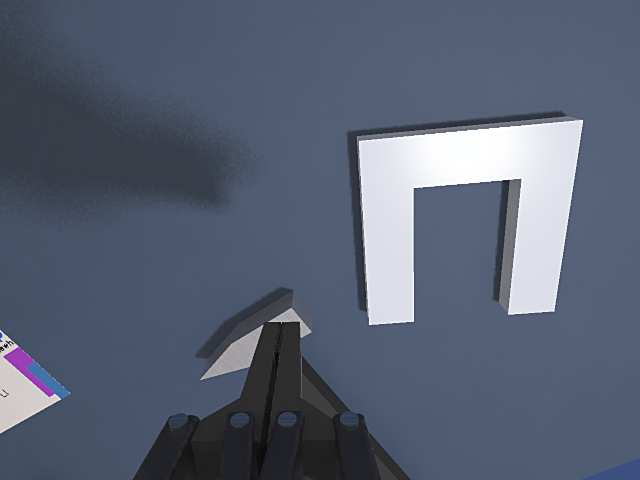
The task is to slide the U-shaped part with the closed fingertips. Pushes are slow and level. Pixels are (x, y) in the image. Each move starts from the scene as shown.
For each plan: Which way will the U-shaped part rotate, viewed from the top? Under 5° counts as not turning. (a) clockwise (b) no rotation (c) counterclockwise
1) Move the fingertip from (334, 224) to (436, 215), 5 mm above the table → b
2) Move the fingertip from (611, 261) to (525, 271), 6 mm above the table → a
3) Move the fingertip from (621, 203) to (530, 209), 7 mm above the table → b
